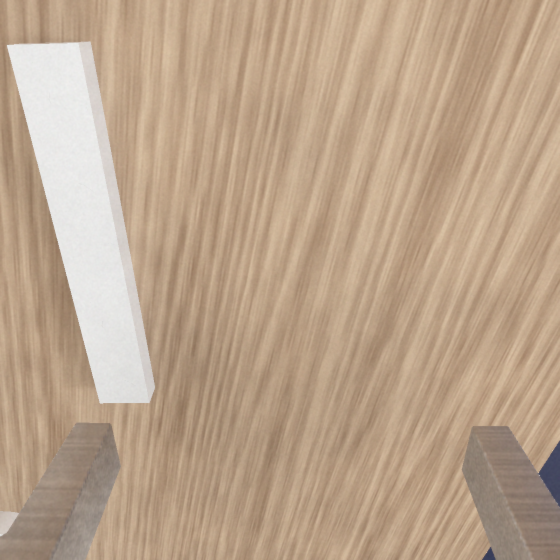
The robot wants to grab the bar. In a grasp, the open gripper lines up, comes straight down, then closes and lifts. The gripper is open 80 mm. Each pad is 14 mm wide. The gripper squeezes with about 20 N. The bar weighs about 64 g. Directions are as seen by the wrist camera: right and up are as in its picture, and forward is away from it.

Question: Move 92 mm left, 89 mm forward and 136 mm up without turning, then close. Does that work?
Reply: Yes.
